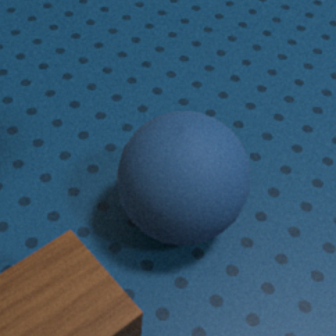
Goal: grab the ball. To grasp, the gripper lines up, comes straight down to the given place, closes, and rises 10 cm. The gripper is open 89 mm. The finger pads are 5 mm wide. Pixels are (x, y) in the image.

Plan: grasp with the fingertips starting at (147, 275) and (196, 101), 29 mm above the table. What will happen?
It's held firmly, and lifts cleanly.
